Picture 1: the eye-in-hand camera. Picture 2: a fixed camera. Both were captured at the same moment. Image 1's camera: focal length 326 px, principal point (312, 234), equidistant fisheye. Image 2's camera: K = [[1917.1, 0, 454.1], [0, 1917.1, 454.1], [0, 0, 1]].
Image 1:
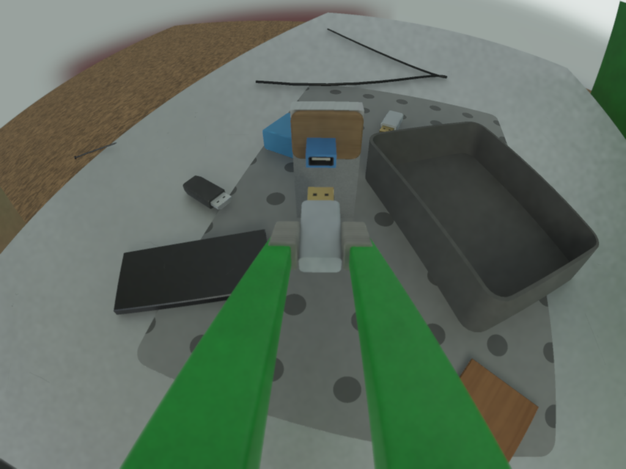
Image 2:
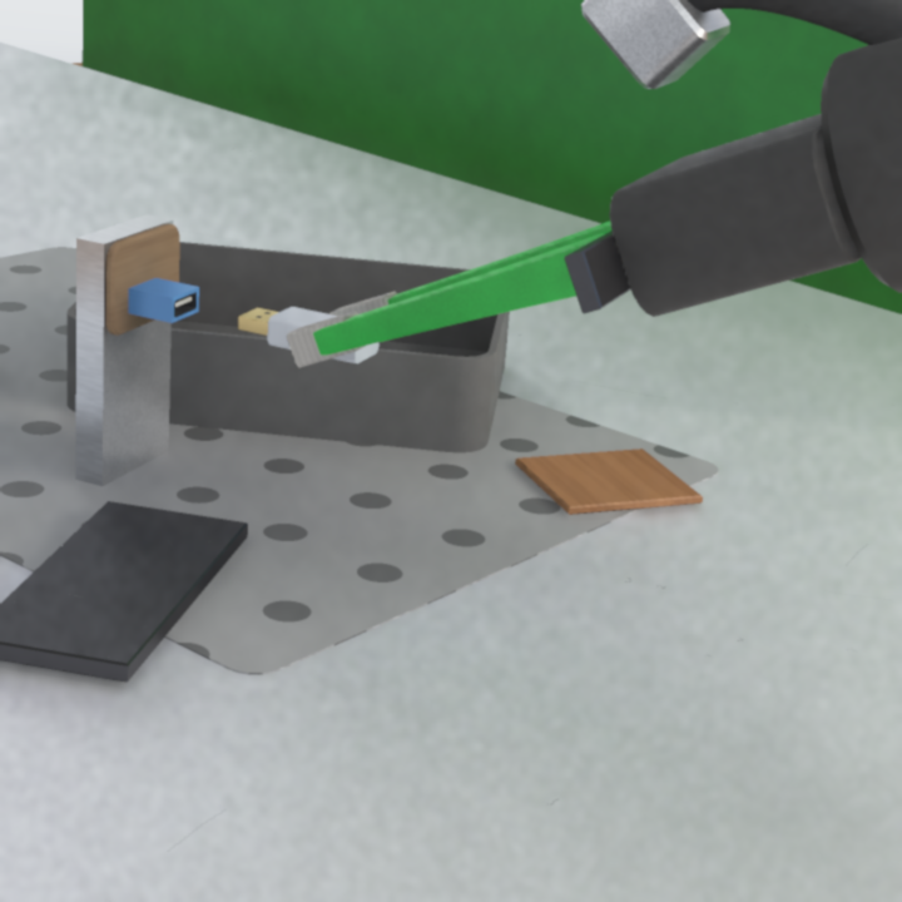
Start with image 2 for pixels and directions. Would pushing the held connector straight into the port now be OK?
Yes. It's lined up and straight, so slide it straight in.

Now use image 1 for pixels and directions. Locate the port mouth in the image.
(321, 161)

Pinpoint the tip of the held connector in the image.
(320, 190)

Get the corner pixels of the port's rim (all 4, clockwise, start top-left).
(309, 157), (332, 157), (332, 165), (309, 164)

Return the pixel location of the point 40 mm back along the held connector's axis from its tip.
(320, 257)

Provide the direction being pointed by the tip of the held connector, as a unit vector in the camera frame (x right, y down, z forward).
[0.02, -0.75, 0.66]

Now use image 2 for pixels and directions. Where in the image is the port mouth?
(185, 304)

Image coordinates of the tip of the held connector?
(247, 318)

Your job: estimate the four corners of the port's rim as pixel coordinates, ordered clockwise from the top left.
(175, 302), (195, 293), (195, 307), (175, 316)

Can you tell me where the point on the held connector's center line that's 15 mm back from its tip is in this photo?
(288, 327)

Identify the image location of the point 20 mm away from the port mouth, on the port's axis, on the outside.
(238, 316)

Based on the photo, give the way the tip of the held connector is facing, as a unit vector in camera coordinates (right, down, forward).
[-0.90, -0.21, 0.38]

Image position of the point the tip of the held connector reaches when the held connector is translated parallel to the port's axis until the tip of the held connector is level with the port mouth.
(185, 304)

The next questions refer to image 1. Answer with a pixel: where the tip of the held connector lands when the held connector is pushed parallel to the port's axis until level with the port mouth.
(320, 161)
